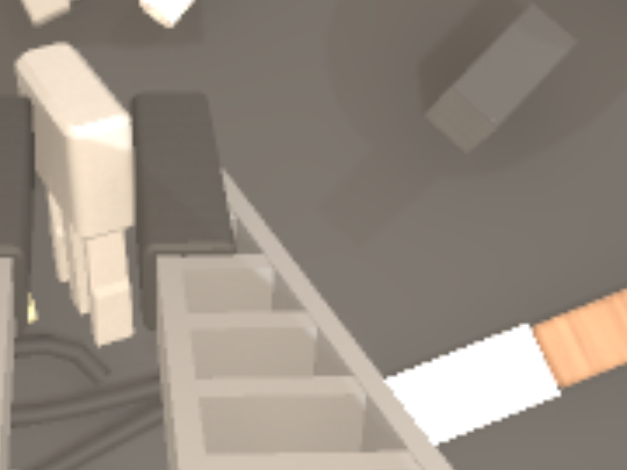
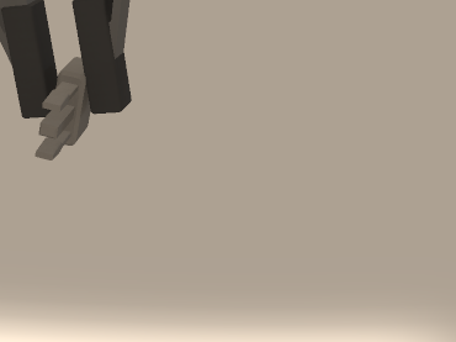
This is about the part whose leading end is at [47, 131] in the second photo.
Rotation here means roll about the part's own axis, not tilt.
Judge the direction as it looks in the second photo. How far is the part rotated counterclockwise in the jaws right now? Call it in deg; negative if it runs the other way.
-19

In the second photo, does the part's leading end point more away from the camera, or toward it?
Toward

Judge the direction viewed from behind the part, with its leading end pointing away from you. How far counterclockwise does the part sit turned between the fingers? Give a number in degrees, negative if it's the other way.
19
